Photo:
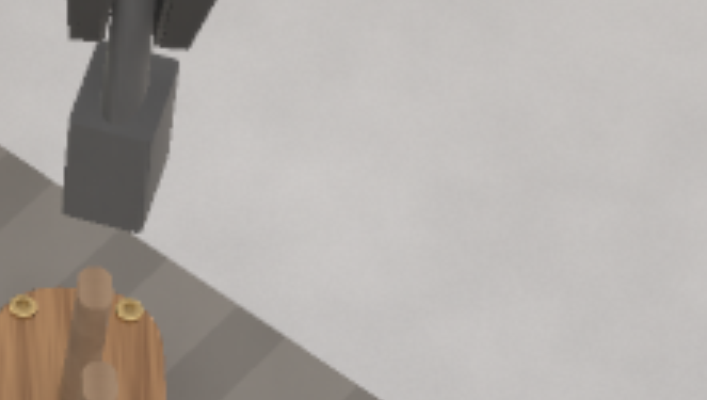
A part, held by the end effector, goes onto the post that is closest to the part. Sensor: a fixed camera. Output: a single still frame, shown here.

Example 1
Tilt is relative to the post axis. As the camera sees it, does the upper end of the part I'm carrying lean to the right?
No

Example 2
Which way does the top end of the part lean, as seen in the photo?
Left

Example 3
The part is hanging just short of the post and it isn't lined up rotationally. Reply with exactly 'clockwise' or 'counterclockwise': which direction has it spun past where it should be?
clockwise

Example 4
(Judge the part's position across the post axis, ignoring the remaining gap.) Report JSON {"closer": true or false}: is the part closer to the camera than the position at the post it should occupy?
{"closer": true}

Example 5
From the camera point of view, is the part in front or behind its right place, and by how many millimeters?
In front, 2.5 mm

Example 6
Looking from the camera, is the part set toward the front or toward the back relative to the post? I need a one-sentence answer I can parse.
It is set toward the front.

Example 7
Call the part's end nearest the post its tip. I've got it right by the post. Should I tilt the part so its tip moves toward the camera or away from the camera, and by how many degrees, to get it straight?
Tip toward the camera, 5°

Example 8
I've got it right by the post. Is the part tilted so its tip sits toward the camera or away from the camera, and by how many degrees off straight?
Tip away from the camera, 5°
